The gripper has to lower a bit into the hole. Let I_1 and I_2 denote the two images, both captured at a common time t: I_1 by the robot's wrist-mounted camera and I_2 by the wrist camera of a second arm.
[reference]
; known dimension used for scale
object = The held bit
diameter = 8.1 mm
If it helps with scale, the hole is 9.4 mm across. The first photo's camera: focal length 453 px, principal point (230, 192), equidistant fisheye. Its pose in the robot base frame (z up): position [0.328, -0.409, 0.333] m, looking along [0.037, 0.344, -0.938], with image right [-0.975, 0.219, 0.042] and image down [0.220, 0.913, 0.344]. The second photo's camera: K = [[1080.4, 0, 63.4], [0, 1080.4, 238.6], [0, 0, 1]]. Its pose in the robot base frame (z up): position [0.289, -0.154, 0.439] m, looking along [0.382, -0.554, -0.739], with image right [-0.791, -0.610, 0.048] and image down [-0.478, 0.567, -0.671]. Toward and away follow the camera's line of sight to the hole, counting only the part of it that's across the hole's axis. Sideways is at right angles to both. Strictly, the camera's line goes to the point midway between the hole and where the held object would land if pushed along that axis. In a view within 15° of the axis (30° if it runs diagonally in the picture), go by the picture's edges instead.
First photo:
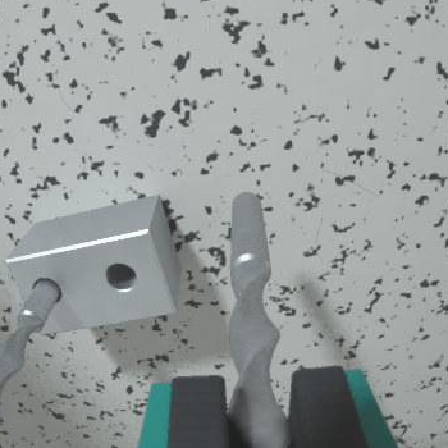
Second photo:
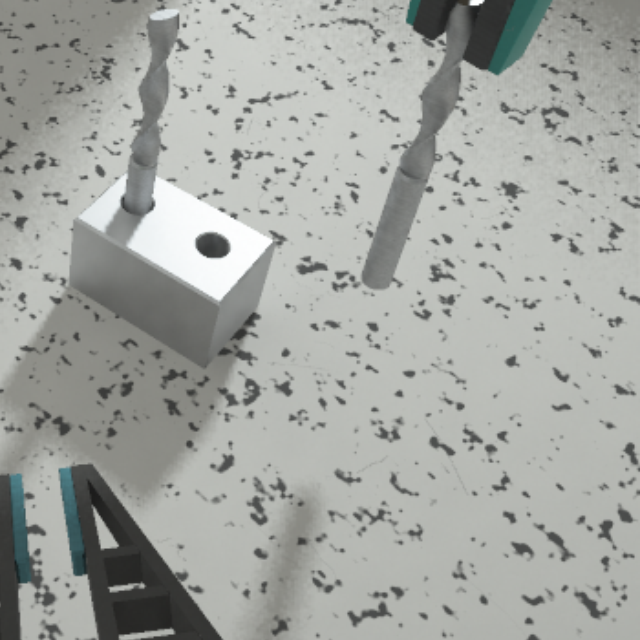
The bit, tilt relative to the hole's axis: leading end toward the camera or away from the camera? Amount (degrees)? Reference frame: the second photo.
3° toward
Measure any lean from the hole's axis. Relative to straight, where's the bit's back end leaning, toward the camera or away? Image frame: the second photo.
It's leaning away from the camera.
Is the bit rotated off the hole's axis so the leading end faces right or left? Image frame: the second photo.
Right
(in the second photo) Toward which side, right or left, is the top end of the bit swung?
left
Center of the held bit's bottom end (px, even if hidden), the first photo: (246, 204)
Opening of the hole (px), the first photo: (120, 277)
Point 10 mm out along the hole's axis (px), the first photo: (114, 295)
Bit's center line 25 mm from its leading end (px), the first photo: (249, 242)
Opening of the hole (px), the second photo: (212, 245)
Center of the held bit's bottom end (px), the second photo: (374, 281)
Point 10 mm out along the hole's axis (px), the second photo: (218, 220)
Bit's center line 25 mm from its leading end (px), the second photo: (398, 214)
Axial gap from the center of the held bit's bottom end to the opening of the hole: 2 mm
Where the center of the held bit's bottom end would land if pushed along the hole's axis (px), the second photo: (372, 287)
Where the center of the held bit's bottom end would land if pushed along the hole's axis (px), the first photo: (246, 201)
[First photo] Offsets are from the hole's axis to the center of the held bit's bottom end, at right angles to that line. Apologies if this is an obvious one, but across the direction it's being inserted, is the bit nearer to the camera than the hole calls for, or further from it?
nearer
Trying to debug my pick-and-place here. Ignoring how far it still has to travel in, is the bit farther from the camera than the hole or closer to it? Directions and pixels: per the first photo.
Closer
